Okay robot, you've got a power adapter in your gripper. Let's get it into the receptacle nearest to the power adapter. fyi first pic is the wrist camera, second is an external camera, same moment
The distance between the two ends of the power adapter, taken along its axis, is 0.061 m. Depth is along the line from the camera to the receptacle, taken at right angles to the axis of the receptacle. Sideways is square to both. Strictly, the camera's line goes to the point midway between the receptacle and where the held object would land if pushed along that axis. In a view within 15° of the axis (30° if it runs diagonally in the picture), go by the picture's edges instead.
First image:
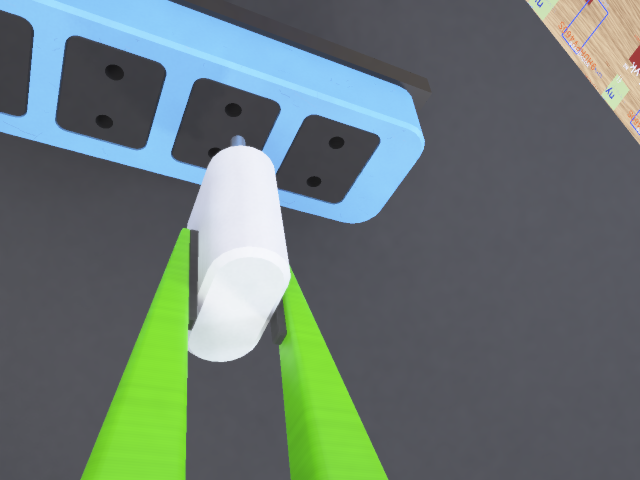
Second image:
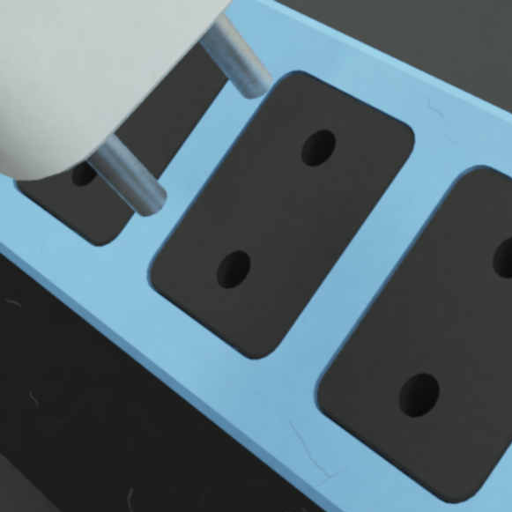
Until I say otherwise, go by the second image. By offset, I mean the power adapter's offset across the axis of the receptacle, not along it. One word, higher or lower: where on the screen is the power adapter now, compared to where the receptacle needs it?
higher
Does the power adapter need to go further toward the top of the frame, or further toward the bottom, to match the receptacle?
Further toward the bottom
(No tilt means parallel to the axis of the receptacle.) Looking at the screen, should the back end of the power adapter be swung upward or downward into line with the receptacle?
downward
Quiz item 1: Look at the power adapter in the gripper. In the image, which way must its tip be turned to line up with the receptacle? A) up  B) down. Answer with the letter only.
A
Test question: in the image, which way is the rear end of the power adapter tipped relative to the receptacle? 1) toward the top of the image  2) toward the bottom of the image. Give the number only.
1
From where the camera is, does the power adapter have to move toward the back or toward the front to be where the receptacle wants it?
back
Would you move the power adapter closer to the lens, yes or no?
No
